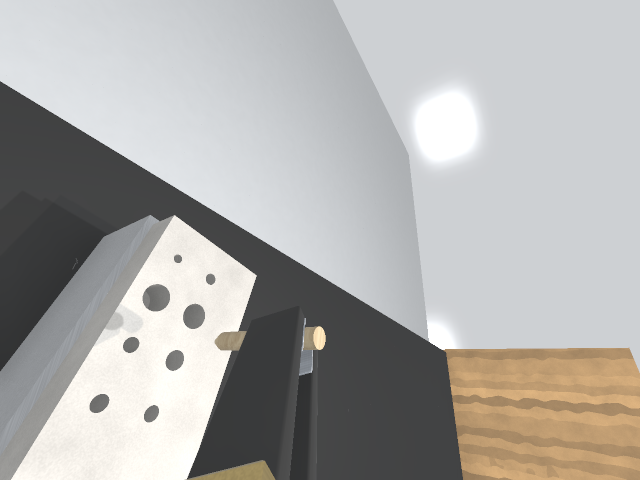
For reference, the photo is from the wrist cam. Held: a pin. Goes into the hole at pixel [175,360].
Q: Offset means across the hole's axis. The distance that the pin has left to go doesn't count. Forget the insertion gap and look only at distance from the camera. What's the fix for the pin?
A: Move it away from the camera.
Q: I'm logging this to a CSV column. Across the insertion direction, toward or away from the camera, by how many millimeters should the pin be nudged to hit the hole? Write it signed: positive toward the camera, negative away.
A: -6.6
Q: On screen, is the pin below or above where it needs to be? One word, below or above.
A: above
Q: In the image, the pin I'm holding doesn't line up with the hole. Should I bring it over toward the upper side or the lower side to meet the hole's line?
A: lower
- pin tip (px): (217, 341)
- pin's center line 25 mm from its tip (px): (255, 340)
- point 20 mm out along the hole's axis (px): (197, 360)
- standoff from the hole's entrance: 42.2 mm
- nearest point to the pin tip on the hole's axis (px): (226, 361)
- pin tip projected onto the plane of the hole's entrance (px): (166, 343)
